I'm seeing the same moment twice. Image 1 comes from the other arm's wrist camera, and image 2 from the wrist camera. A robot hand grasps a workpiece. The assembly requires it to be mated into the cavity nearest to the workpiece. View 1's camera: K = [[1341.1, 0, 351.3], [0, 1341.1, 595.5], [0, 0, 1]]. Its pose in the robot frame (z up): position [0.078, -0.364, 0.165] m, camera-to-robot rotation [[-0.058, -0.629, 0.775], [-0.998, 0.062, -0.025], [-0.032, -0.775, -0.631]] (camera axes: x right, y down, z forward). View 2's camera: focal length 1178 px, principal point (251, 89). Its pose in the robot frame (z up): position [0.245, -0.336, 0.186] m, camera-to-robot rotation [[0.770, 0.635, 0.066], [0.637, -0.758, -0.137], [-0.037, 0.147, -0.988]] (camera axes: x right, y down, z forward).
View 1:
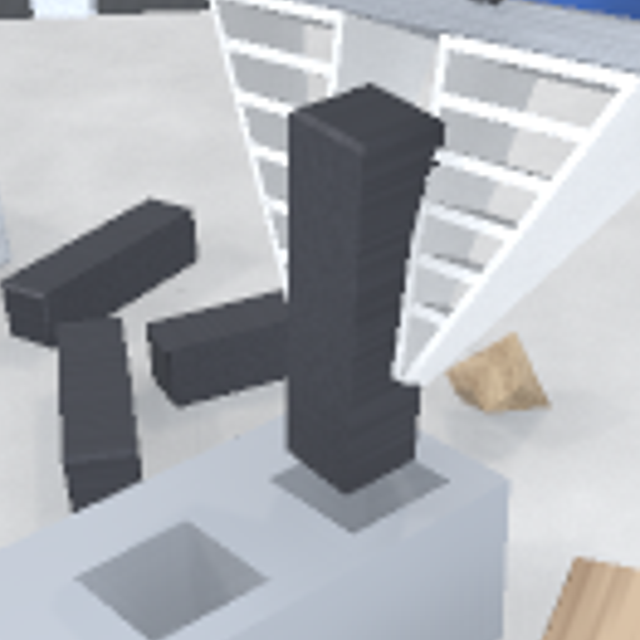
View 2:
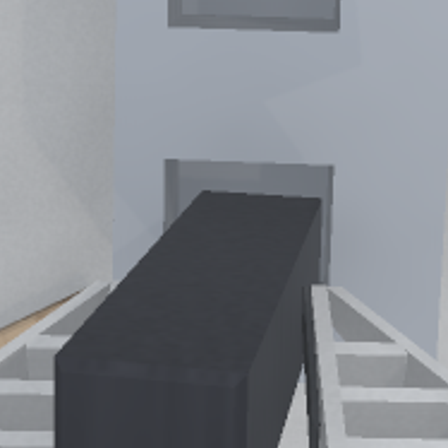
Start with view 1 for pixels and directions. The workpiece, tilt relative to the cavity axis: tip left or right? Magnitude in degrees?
4° left

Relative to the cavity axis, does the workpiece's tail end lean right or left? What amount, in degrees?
4° right

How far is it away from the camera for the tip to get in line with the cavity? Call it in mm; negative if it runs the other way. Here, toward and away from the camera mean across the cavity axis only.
-1.5

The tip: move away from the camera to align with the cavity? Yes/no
No

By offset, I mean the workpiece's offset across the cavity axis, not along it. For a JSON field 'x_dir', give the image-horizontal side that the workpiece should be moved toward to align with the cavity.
right

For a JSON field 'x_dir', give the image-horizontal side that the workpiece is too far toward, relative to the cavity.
left

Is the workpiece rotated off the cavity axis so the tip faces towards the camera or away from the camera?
Away

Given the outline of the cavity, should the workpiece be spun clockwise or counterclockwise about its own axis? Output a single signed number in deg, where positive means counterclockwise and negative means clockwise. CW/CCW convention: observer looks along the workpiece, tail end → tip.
0

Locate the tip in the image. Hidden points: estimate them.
(350, 459)

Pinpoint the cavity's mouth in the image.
(359, 480)

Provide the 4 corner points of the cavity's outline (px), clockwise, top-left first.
(268, 479), (364, 431), (450, 481), (353, 534)

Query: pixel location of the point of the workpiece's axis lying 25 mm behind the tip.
(356, 334)

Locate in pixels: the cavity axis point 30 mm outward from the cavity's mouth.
(353, 321)

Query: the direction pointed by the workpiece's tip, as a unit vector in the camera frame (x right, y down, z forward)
[-0.04, 0.71, 0.70]

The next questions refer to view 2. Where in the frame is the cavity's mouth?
(246, 244)

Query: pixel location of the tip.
(261, 251)

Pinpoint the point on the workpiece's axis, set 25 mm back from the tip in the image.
(227, 314)

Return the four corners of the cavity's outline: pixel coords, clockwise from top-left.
(164, 159), (334, 165), (327, 329), (161, 322)

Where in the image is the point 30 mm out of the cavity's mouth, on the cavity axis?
(235, 323)

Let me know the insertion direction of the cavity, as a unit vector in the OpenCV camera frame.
[0.04, -0.15, 0.99]

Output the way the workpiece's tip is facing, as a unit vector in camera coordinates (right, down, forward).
[0.16, -0.13, 0.98]

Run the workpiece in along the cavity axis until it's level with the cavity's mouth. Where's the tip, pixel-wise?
(261, 244)

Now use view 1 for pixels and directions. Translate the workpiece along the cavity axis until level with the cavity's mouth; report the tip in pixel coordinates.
(350, 475)

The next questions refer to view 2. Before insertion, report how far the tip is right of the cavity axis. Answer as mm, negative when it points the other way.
2.0

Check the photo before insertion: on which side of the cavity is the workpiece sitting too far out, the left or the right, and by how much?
The right, 2.0 mm
